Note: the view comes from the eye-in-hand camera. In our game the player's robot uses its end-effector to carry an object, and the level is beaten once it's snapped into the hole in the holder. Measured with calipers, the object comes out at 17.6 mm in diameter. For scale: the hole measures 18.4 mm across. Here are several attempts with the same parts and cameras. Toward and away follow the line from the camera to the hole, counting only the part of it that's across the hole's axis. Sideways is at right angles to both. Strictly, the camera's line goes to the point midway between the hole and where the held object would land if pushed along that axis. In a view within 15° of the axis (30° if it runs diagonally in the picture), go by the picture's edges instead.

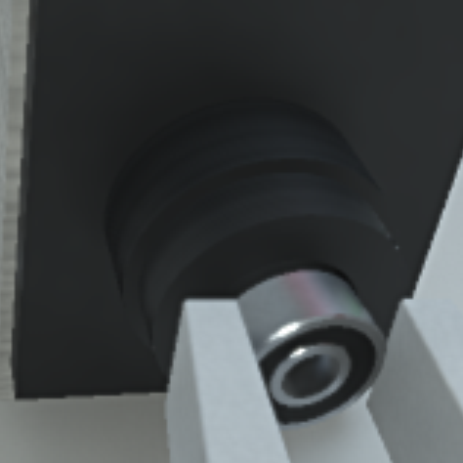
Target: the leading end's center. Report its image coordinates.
(283, 330)
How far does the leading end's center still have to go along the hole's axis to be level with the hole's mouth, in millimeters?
5 mm

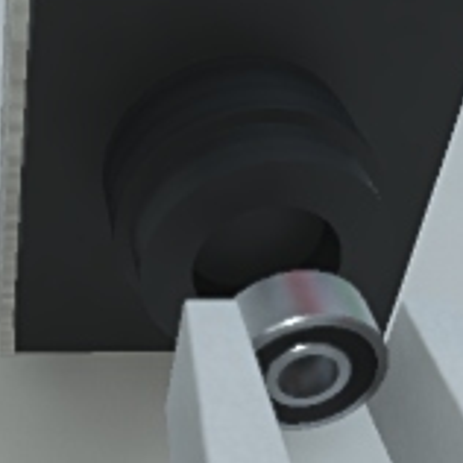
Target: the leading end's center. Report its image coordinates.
(289, 330)
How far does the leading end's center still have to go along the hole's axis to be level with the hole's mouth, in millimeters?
11 mm

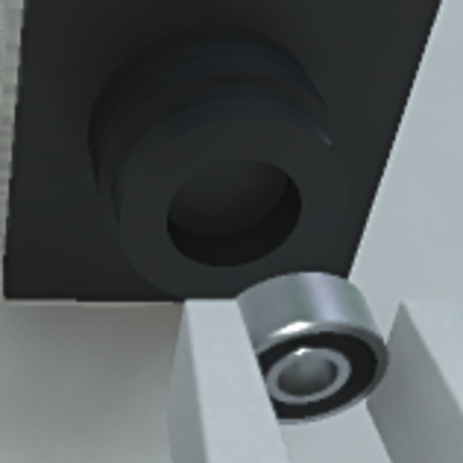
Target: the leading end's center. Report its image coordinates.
(290, 326)
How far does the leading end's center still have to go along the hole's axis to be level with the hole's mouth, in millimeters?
25 mm

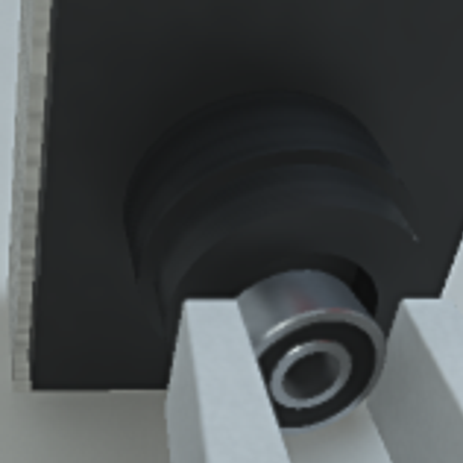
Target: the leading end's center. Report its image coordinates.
(284, 334)
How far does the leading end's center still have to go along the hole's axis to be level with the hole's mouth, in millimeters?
4 mm

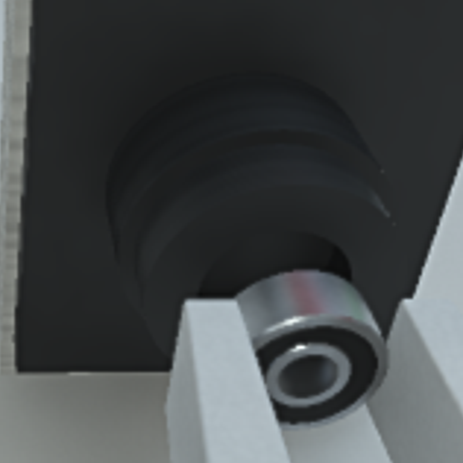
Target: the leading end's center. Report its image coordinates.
(290, 330)
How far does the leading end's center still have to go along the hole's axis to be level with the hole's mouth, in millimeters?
6 mm

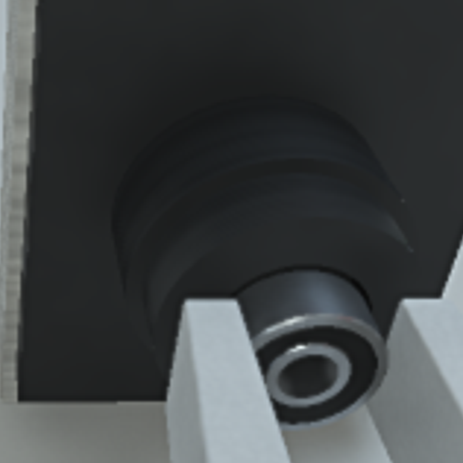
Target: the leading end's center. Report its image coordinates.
(290, 330)
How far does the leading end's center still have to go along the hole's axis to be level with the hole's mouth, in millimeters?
0 mm

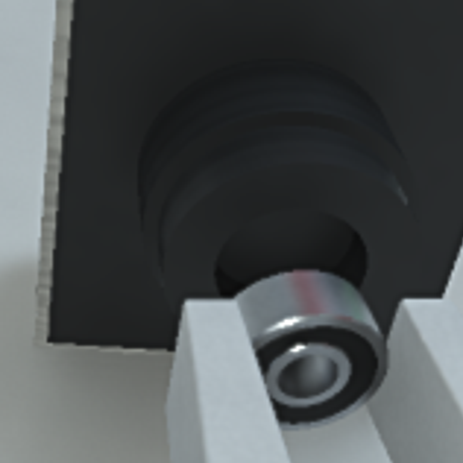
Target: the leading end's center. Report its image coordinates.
(290, 330)
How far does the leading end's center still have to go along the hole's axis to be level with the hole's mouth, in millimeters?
11 mm

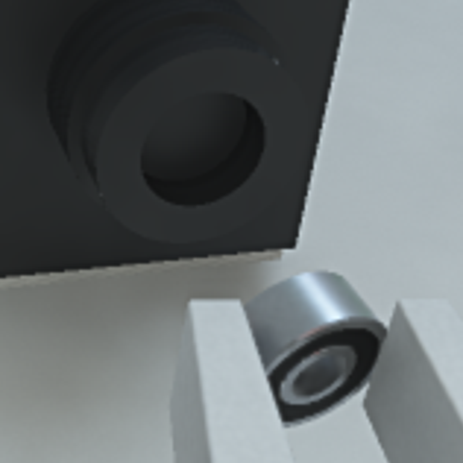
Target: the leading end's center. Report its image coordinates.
(284, 328)
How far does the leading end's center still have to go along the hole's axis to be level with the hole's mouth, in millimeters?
34 mm
